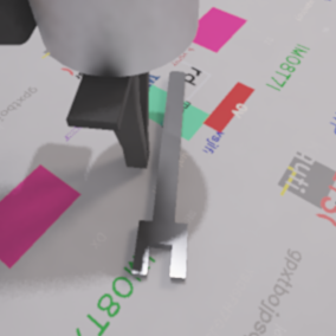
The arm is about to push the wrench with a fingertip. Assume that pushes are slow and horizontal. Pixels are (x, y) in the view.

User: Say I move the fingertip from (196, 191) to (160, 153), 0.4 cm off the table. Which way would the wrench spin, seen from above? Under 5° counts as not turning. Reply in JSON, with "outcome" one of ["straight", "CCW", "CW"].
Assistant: {"outcome": "straight"}
